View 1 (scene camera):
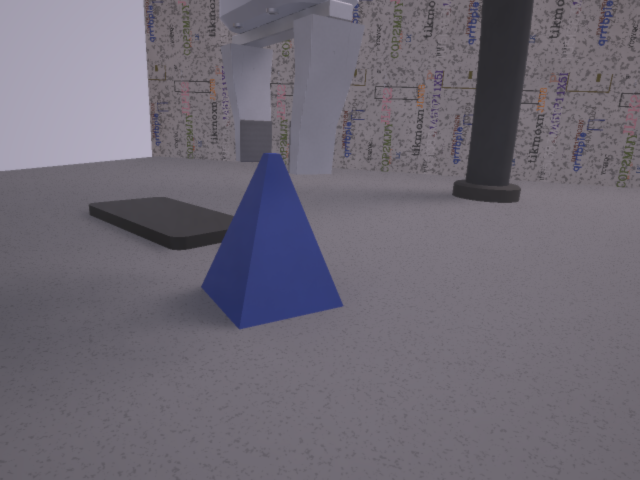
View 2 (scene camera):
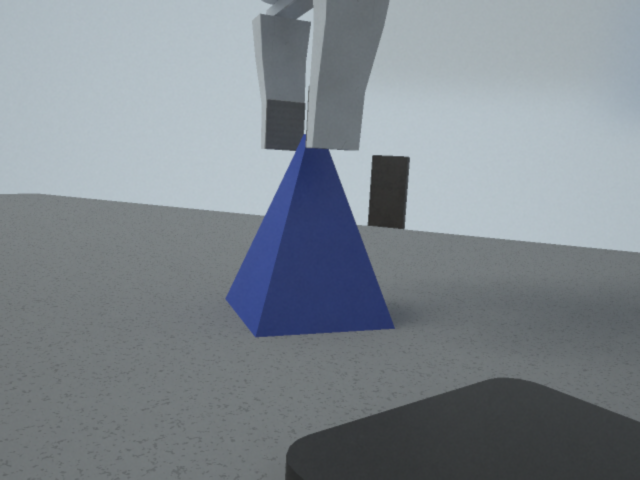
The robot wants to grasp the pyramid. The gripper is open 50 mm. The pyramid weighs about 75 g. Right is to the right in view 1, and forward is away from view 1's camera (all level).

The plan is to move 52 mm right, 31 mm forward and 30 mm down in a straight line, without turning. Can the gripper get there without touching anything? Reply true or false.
true
